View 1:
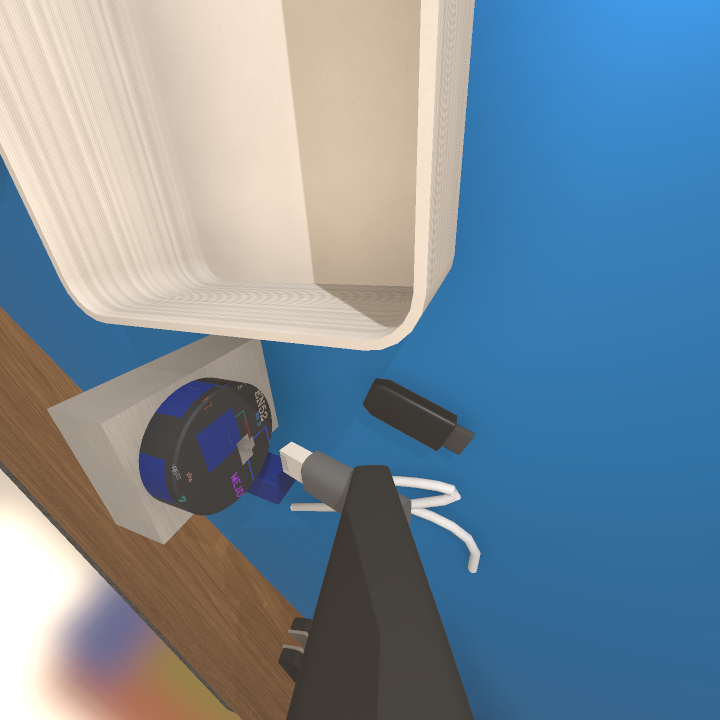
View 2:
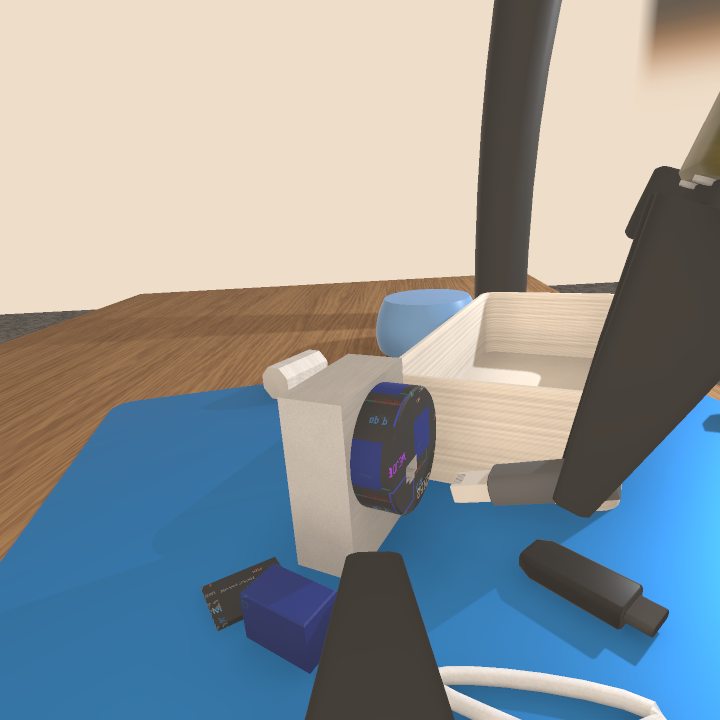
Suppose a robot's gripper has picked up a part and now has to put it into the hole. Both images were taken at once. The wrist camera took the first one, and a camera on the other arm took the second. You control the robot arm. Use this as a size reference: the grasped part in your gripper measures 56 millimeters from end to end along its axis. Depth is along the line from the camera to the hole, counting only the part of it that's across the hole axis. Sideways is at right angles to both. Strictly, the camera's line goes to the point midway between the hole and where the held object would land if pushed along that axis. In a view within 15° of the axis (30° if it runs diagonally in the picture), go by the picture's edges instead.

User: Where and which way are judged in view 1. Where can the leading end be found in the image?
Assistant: (287, 456)
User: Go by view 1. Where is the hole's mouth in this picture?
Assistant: (245, 449)
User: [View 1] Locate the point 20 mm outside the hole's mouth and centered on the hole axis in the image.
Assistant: (284, 459)
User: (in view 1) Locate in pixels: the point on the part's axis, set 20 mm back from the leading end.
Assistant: (321, 476)
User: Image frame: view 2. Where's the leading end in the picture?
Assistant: (456, 487)
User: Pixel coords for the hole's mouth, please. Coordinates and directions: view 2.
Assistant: (411, 468)
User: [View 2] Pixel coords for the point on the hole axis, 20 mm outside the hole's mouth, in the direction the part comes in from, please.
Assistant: (460, 477)
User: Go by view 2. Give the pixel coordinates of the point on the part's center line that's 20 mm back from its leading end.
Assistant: (507, 483)
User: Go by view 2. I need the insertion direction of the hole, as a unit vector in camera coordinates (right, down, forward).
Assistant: [-0.89, -0.08, 0.44]
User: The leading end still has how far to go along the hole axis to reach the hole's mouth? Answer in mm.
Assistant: 18.9 mm
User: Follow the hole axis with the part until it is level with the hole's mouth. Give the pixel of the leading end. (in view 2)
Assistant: (410, 478)
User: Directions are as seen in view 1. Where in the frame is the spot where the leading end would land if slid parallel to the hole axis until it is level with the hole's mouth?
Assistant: (251, 447)
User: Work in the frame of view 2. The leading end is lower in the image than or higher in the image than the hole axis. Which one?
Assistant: lower
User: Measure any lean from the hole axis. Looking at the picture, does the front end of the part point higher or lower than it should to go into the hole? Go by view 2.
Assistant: lower
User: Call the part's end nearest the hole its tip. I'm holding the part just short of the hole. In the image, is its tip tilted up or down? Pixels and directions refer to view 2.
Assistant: Down
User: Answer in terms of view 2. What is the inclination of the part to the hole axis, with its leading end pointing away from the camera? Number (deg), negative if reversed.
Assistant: 8
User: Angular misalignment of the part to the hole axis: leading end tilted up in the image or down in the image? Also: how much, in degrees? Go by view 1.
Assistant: up, 12°
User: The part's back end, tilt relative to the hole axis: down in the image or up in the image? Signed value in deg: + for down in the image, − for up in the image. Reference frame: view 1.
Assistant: 12
